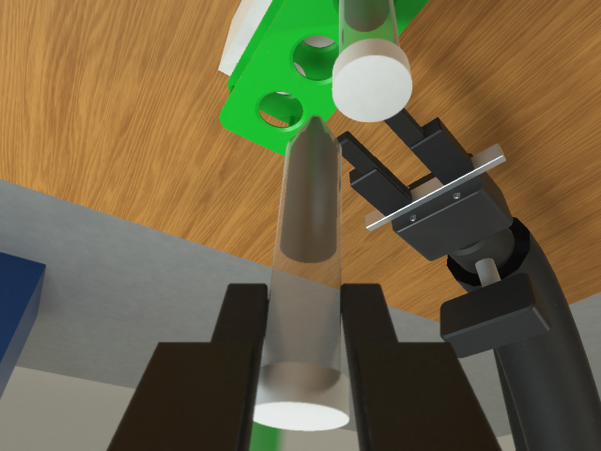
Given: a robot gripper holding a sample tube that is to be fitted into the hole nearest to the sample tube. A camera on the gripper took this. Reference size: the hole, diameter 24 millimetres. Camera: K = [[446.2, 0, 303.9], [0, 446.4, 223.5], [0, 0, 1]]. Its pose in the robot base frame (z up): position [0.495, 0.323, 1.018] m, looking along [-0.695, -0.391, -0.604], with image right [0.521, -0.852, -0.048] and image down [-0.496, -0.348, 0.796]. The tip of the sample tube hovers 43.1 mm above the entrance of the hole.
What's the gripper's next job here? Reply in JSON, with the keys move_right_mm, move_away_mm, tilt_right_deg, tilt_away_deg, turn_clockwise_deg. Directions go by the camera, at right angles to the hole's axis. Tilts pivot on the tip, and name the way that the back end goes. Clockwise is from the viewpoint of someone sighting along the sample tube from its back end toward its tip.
{"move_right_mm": -0.5, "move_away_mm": 0.2, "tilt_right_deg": 0, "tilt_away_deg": 1, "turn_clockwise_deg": 0}

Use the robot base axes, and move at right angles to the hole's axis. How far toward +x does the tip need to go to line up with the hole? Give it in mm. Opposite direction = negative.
0

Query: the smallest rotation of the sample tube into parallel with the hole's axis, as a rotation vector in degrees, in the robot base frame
[1, 0, 0]

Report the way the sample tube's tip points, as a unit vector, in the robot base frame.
[0.00, -0.01, -1.00]

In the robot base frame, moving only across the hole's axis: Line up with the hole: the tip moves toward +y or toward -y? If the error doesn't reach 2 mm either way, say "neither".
neither

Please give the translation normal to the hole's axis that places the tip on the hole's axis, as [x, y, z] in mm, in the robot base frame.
[-0.5, 0.3, 0.0]
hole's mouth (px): (317, 60)
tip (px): (316, 119)
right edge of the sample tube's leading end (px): (322, 119)
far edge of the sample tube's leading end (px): (315, 124)
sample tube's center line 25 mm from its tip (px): (313, 161)
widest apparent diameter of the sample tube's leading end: 13 px
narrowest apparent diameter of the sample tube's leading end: 10 px
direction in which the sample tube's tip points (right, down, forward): [0.06, -0.79, 0.61]
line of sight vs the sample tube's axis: 39.1°
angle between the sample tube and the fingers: 29.9°
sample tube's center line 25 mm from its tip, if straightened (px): (313, 162)
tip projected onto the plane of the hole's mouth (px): (318, 60)
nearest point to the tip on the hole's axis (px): (314, 119)
